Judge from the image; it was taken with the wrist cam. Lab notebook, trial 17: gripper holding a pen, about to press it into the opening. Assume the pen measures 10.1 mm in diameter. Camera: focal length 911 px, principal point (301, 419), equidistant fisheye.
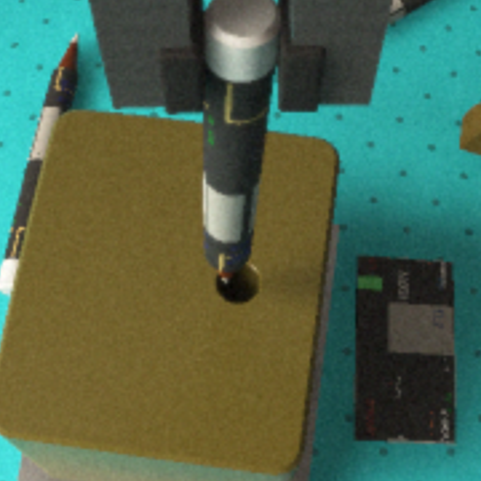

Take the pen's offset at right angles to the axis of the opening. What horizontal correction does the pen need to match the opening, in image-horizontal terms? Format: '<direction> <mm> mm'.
right 3 mm

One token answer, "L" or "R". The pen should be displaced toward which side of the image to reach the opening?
R

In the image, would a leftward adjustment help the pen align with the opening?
No

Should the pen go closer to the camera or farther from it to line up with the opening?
Farther

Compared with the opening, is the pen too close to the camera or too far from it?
Too close

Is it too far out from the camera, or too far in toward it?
Too far in toward the camera, 2 mm.
